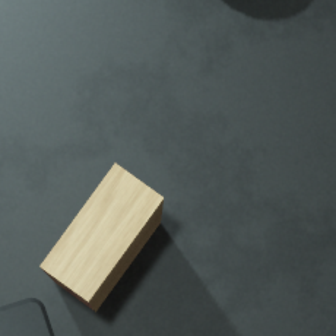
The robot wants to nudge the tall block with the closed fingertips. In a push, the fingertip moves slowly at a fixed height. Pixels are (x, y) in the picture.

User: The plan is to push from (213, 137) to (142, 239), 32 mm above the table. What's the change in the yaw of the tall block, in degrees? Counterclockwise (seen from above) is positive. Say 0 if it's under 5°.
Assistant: -21
